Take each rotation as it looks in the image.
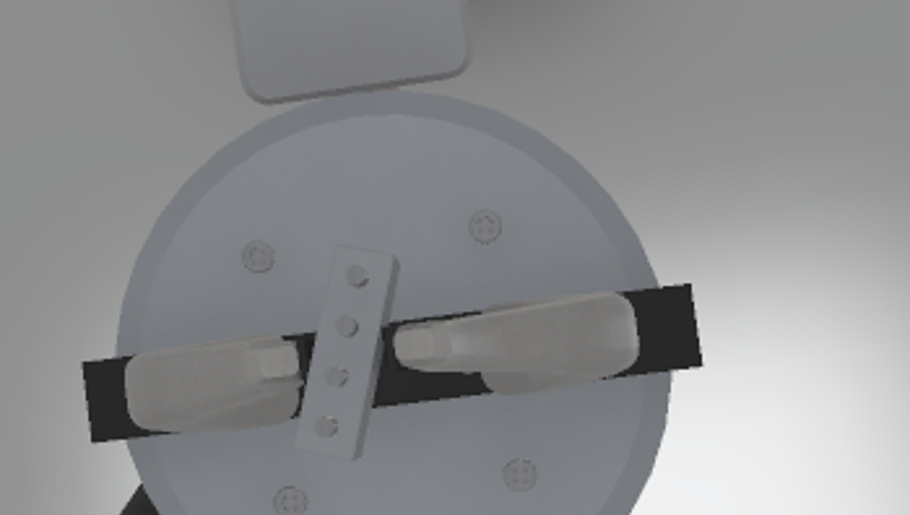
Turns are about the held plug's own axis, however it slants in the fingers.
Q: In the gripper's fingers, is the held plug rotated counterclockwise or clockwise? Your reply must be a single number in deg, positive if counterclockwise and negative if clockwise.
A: -19.2

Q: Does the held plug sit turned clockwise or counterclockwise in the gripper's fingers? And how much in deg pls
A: clockwise, 19.2°
